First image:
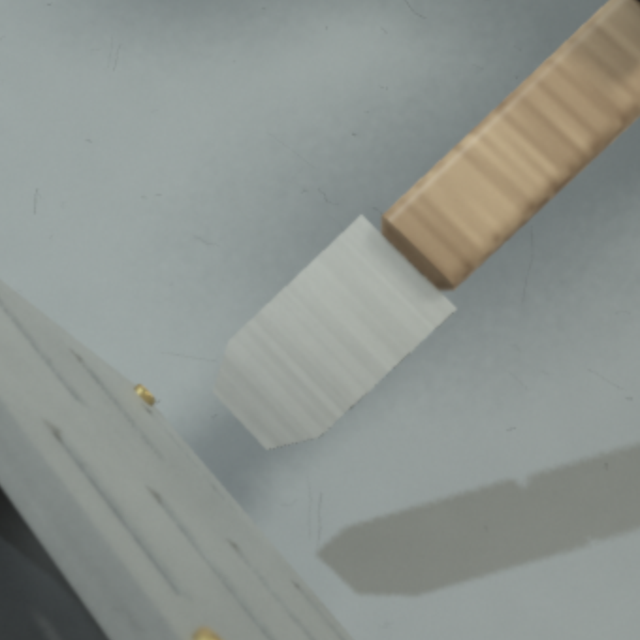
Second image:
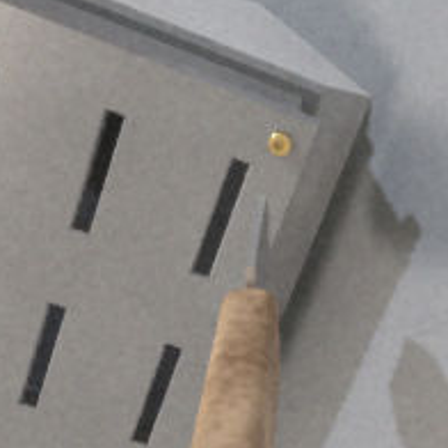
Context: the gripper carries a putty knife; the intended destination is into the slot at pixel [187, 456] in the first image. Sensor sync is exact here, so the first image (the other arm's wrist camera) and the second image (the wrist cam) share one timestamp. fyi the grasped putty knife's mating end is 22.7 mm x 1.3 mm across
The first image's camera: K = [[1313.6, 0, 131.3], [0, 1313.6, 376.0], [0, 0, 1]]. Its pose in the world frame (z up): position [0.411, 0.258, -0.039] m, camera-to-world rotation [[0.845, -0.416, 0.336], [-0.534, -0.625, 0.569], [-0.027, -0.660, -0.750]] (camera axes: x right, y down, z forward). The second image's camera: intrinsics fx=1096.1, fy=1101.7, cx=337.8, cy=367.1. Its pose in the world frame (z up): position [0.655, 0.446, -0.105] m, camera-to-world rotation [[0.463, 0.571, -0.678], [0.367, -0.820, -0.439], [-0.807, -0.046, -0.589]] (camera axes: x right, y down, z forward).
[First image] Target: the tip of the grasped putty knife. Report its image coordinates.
(239, 420)

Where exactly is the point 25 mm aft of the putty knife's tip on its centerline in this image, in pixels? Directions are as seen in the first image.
(347, 319)

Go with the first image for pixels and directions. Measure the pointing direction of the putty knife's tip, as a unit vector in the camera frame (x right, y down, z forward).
[-0.72, 0.69, 0.08]

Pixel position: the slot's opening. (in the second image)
(220, 220)

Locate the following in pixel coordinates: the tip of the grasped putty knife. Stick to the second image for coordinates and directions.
(267, 239)

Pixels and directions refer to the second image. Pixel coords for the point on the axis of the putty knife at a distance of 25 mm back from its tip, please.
(258, 296)

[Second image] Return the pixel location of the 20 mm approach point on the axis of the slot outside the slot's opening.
(208, 260)

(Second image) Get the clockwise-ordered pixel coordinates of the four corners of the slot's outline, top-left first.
(232, 158), (249, 165), (208, 278), (192, 272)

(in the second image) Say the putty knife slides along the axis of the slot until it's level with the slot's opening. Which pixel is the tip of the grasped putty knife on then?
(270, 221)

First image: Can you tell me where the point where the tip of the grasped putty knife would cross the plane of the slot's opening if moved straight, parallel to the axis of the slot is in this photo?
(199, 459)

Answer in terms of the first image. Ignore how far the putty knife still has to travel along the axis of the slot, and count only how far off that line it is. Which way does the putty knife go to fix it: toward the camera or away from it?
Toward the camera, 10 mm.

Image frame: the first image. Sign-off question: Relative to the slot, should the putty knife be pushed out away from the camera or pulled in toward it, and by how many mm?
In toward the camera, 10 mm

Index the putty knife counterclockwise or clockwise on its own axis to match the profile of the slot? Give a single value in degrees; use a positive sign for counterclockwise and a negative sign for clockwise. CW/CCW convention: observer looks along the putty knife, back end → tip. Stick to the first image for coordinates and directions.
-22

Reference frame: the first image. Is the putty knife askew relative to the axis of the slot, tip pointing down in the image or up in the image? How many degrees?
0°

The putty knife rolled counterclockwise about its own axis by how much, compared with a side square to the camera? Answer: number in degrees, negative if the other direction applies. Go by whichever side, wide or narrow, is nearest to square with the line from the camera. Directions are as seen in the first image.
-9
